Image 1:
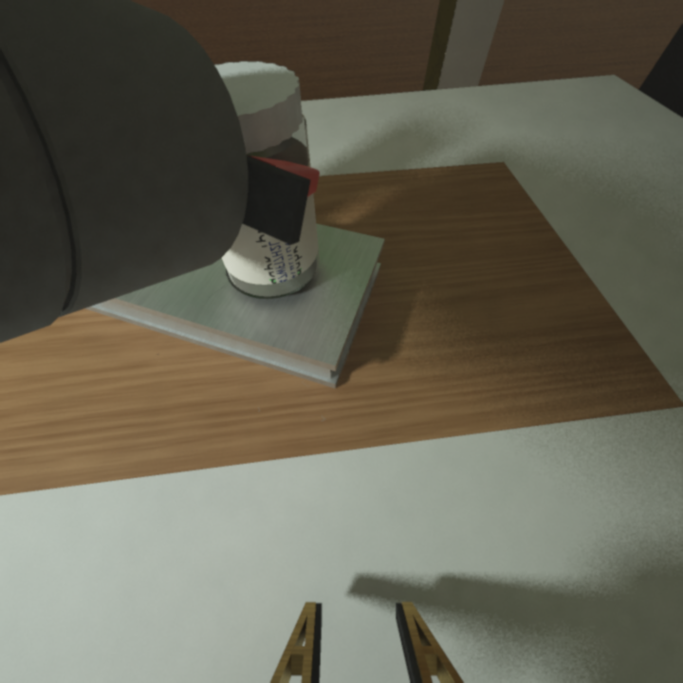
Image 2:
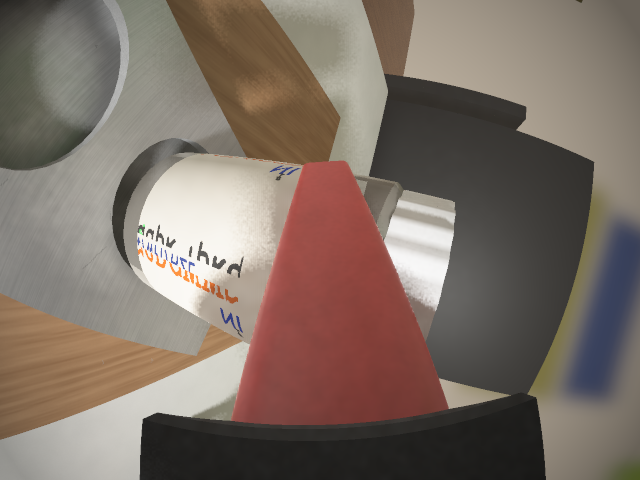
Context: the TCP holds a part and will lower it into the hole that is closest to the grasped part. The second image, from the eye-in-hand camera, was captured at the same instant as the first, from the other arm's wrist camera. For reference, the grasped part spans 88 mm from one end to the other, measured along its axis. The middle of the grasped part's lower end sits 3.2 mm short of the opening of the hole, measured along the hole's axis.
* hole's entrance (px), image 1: (271, 263)
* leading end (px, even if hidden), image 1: (274, 264)
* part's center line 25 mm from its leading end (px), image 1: (265, 228)
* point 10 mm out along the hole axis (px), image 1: (268, 251)
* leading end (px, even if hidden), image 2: (181, 223)
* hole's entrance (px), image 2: (174, 210)
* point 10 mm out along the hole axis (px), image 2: (191, 216)
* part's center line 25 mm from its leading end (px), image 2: (229, 239)
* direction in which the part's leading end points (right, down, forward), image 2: [-0.91, -0.24, 0.35]
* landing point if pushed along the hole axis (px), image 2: (176, 221)
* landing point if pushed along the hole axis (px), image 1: (275, 268)
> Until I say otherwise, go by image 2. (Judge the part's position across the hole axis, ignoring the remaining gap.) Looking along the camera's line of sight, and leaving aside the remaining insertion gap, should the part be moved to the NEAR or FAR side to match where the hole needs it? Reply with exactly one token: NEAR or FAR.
NEAR
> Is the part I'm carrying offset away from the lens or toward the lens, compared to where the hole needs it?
It's offset away from the lens.
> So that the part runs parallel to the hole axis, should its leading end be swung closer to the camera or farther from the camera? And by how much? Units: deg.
2° closer
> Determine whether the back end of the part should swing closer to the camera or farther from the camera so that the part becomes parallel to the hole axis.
farther
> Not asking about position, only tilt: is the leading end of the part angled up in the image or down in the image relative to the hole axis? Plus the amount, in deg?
1° down
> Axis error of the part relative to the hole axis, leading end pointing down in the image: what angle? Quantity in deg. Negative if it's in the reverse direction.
1
